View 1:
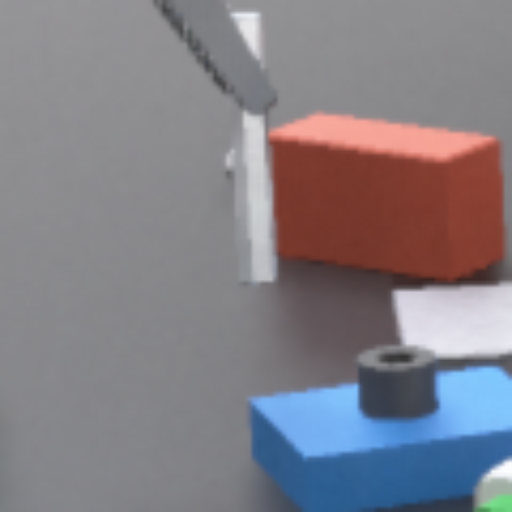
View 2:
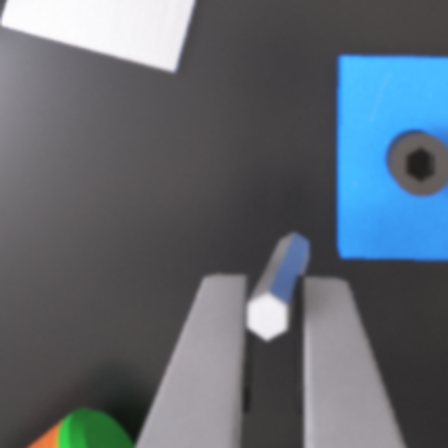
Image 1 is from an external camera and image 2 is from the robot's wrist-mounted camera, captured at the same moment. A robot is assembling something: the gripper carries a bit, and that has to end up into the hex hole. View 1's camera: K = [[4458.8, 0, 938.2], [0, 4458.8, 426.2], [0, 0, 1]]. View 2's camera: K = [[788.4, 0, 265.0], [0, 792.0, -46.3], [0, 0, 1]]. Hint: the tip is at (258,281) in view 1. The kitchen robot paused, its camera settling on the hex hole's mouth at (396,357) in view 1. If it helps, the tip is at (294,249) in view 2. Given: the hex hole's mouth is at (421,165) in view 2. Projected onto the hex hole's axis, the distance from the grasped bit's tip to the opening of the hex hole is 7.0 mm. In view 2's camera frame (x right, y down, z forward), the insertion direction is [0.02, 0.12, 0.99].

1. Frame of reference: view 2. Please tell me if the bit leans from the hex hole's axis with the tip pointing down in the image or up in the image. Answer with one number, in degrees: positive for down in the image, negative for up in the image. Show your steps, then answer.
Tip at (294,249)
30 mm back along its center line: (275,296)
If it were straight, that would be at (298,303)
The difference has a component of 6.7 px up in the image
At about 7.65 px/mm, that's 6.7 / 7.65 = 0.9 mm
Its back end leans asin(0.9 / 30) = 2° that way, so its tip points down in the image
So: +2

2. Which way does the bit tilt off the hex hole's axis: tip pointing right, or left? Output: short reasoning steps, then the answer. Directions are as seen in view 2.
Tip at (294,249)
30 mm back along its center line: (275,296)
If it were straight, that would be at (298,303)
The difference has a component of 22.3 px left
At about 7.29 px/mm, that's 22.3 / 7.29 = 3.1 mm
Its back end leans asin(3.1 / 30) = 6° that way, so its tip points right
So: Right

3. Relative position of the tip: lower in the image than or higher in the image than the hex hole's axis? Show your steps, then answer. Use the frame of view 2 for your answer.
Tip at (294,249), hex hole at (421,165)
Gap along the axis ≈ 7.0 mm
Pushed straight in, it lands at (294,239)
Its miss has a component of 75.1 px down in the image
Scale that way ≈ 5.62 px/mm
Offset = 75.1 / 5.62 = 13.4 mm
So: Lower
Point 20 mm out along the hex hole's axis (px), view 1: (390,224)
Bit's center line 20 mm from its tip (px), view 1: (250,148)
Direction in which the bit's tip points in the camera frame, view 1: [0.03, 0.98, 0.21]
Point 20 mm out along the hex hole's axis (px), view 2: (443,183)
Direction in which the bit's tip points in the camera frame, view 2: [0.12, 0.15, 0.98]
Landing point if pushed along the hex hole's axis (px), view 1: (261,327)

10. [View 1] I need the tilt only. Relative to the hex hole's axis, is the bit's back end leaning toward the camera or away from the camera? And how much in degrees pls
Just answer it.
6 deg away

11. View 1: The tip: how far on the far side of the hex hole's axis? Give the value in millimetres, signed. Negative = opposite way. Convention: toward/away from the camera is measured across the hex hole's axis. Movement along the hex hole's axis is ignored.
+19.0

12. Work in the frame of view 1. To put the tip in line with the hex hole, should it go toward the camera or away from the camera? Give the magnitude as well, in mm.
19.0 mm toward
